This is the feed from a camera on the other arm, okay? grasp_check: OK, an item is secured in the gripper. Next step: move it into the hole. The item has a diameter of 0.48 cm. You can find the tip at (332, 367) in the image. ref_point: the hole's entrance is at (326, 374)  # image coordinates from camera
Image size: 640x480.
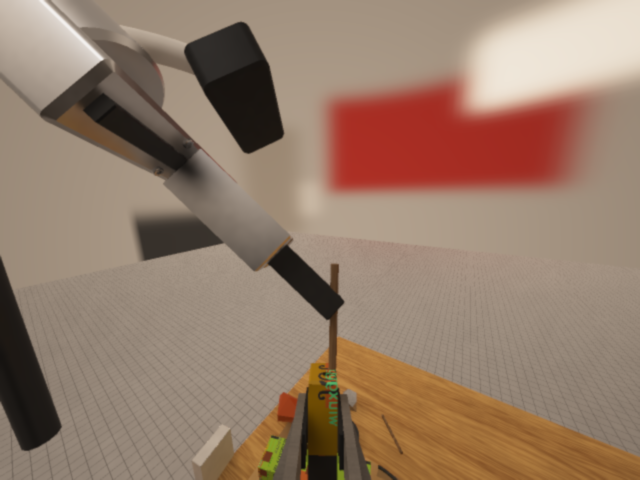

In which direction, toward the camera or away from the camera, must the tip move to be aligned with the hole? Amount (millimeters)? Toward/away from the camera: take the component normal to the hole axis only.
0.9 mm away
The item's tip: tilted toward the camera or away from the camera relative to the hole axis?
Away
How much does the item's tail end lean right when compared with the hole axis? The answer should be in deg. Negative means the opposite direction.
1.0
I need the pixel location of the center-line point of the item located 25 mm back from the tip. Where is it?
(333, 325)
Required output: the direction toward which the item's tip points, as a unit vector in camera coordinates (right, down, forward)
[-0.02, 1.00, 0.03]
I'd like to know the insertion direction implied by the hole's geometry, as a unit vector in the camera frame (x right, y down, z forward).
[-0.01, 1.00, -0.05]
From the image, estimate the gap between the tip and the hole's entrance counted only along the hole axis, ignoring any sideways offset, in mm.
4.3
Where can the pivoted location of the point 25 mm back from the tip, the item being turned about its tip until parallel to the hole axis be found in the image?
(332, 324)
